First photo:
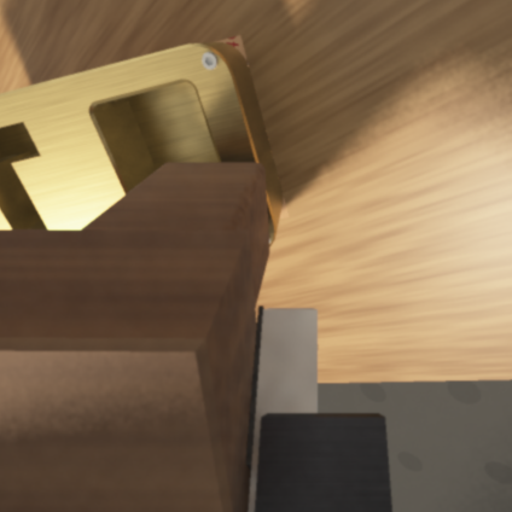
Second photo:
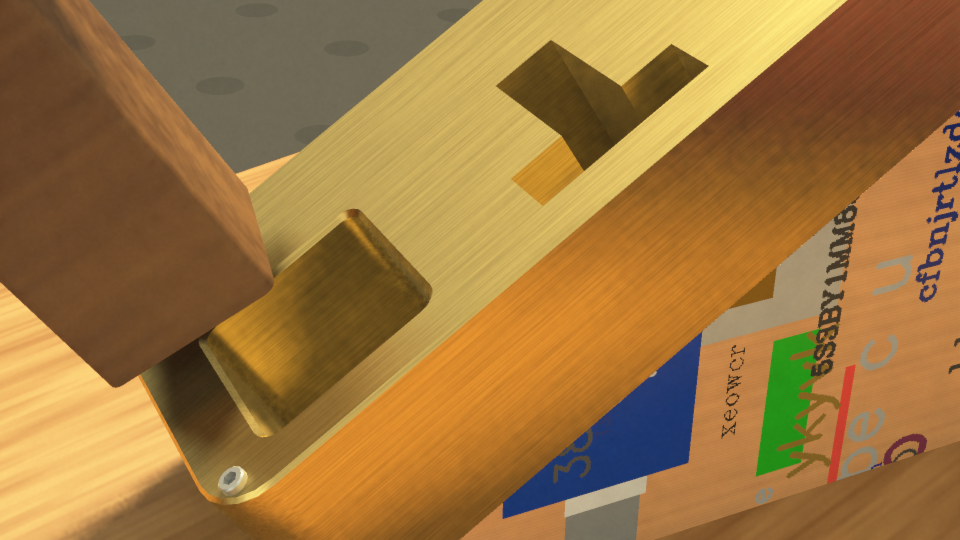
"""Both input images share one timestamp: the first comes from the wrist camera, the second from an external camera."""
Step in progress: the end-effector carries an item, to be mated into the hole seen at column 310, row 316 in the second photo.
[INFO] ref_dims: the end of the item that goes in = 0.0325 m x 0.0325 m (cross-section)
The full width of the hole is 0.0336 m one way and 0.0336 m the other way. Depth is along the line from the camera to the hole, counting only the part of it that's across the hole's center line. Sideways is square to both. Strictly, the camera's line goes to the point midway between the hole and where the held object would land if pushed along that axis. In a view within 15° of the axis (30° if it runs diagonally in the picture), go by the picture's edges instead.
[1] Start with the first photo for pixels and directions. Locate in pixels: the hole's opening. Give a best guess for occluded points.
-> (160, 149)

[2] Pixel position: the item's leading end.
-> (218, 212)

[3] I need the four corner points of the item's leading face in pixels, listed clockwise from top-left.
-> (161, 162), (264, 162), (270, 257), (178, 256)

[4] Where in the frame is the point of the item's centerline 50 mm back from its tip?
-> (176, 281)

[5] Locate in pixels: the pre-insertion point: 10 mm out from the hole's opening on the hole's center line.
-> (150, 156)

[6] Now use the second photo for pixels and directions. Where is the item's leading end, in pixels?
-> (181, 282)

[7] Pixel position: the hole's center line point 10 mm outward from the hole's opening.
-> (276, 277)

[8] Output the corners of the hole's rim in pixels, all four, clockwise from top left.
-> (199, 334), (350, 208), (432, 296), (264, 438)

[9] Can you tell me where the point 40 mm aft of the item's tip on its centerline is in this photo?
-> (28, 121)

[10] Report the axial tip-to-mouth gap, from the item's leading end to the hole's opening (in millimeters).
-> 6.8 mm

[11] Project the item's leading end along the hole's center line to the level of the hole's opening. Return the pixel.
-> (204, 306)

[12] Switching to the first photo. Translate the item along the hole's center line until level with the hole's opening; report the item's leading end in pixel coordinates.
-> (222, 205)

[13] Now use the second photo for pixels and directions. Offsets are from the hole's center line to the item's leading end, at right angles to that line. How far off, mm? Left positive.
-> 11.9 mm

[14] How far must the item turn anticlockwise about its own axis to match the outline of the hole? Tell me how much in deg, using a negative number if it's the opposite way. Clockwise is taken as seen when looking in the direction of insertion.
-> 12

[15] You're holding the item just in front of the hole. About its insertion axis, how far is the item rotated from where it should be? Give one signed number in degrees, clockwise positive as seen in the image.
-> +12°

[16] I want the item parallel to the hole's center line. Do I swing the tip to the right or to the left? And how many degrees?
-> 0°

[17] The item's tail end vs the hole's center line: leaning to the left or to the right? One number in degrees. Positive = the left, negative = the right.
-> 0

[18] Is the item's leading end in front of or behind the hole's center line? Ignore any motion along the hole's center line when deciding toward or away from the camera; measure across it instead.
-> Behind

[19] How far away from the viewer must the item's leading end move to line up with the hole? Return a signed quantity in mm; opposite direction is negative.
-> -23.2

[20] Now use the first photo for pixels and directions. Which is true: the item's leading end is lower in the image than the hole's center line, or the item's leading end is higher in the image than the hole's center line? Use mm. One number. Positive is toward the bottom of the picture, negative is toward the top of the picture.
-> 18.9
